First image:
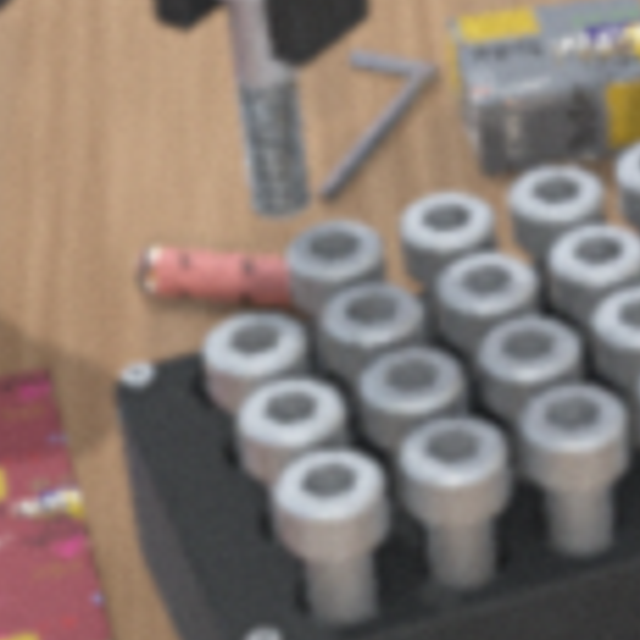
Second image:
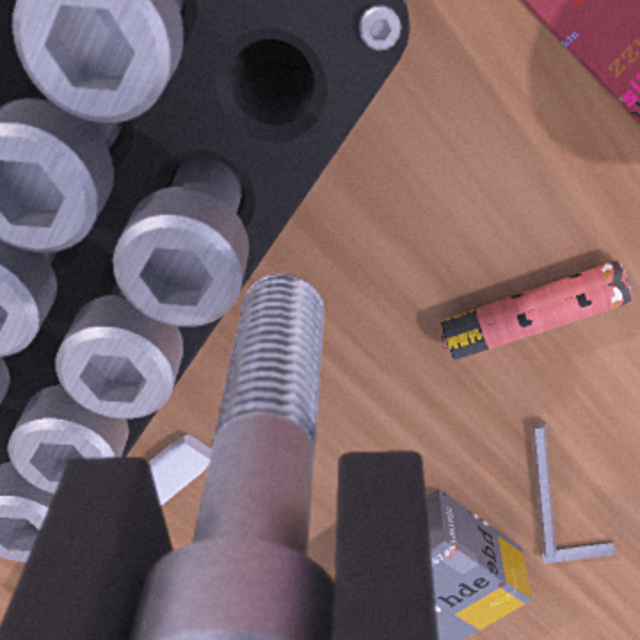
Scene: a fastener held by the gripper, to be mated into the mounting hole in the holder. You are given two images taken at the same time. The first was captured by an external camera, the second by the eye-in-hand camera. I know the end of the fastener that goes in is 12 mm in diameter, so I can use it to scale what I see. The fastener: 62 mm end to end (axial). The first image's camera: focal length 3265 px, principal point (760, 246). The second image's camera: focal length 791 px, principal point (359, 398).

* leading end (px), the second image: (283, 307)
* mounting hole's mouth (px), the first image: (235, 382)
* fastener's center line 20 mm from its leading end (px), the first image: (271, 117)
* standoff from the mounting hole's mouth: 28.3 mm
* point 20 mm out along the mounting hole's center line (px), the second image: (258, 135)
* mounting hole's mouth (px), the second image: (271, 87)
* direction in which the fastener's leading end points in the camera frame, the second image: [0.00, -0.63, 0.78]
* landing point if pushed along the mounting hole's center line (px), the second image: (296, 218)
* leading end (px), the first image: (281, 203)
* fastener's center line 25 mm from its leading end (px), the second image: (268, 419)

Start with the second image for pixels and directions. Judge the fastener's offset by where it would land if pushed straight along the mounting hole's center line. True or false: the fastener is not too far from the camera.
False

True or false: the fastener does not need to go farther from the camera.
True
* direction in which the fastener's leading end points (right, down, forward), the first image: [0.01, 0.82, 0.58]
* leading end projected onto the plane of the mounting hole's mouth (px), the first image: (295, 320)
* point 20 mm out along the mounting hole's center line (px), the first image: (223, 299)
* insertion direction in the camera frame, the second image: [0.00, -0.63, 0.78]
